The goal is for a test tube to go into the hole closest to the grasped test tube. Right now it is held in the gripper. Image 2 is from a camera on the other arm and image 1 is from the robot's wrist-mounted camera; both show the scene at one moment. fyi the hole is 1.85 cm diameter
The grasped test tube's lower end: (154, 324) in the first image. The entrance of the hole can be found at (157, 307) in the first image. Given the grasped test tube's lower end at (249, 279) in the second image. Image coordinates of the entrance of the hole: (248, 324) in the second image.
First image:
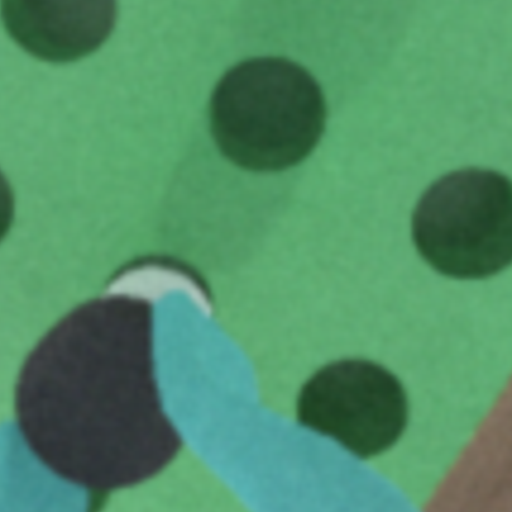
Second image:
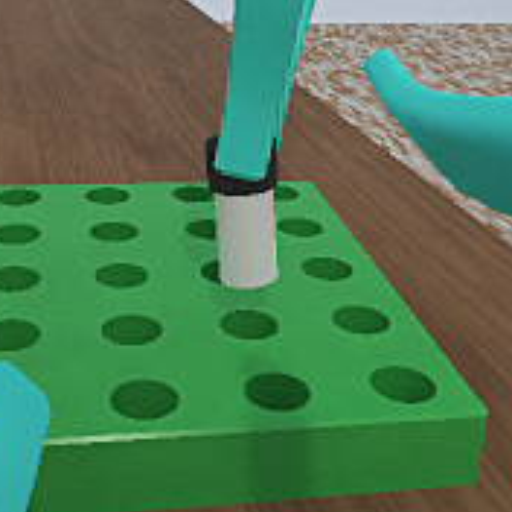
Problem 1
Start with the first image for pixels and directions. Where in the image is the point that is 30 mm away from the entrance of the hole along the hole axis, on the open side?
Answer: (140, 375)

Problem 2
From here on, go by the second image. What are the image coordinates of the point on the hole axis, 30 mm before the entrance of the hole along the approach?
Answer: (255, 235)

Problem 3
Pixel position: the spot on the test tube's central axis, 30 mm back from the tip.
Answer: (243, 185)

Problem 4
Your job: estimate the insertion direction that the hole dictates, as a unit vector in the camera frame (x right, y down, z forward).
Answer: [-0.05, 0.95, 0.31]

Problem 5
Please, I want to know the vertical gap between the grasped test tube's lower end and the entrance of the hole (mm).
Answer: 14 mm

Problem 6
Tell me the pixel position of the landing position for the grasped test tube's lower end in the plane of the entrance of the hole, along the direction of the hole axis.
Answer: (246, 320)

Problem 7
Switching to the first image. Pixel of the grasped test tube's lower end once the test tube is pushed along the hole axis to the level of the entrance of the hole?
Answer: (161, 295)

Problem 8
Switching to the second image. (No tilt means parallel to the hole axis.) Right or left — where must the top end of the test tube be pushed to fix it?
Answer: It must be pushed to the right.

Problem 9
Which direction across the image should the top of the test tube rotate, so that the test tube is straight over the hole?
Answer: Right

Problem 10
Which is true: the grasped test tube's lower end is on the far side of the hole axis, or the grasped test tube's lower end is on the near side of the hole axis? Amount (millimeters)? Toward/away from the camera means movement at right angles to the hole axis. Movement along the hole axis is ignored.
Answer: Far side, 2 mm
